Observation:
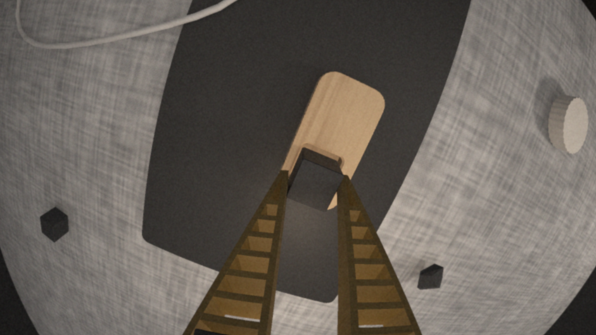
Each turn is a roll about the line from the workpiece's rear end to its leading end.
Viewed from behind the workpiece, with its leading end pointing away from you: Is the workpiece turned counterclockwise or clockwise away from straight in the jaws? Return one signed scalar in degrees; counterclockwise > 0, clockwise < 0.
-19
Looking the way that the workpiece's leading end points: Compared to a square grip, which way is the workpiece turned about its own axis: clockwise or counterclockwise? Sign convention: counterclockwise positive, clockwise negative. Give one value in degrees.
-19
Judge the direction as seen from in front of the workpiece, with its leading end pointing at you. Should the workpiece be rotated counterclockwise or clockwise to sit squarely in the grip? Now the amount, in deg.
clockwise, 19°
